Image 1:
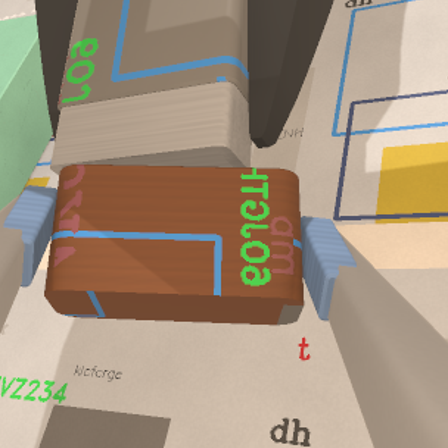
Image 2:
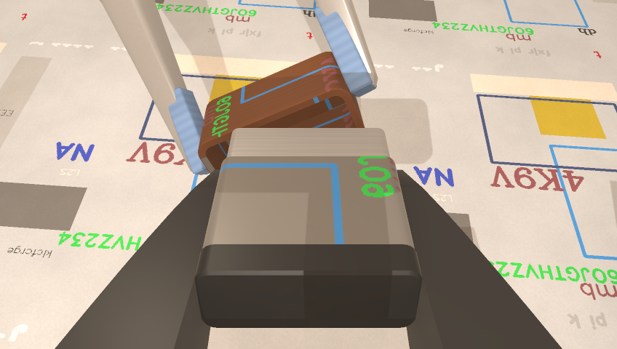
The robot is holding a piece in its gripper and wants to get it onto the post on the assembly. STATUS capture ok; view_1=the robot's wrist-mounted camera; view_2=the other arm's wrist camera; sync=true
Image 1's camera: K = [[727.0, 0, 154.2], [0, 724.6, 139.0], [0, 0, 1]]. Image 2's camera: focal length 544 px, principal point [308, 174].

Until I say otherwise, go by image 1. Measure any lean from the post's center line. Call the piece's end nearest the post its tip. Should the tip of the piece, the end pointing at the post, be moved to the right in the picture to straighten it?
Yes

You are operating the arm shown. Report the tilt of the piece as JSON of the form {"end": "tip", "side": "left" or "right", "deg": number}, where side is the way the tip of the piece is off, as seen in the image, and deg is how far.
{"end": "tip", "side": "left", "deg": 3.1}

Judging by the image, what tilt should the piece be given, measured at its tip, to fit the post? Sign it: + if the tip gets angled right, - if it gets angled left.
3.1°

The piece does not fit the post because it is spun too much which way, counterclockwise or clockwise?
clockwise

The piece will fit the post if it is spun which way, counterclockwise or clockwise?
counterclockwise

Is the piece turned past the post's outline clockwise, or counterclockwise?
clockwise

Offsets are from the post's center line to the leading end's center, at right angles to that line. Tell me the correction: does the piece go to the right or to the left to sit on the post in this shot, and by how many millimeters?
To the left, 6.3 millimeters

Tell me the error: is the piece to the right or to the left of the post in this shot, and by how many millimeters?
To the right, 6.3 millimeters

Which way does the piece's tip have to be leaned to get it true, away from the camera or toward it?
Toward

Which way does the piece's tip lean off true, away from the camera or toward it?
Away

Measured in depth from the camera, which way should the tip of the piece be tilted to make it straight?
Toward the camera

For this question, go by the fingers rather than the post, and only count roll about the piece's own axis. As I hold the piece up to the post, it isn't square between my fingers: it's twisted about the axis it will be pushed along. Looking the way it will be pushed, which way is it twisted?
Counterclockwise

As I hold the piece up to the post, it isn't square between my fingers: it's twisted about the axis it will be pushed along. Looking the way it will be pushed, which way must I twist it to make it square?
Clockwise

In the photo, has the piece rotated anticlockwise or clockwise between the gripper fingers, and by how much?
It has rotated 6.8° anticlockwise between the fingers.

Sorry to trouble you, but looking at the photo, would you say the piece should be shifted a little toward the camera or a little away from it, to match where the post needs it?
away

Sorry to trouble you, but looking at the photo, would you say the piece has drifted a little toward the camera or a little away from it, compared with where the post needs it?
toward

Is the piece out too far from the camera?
No
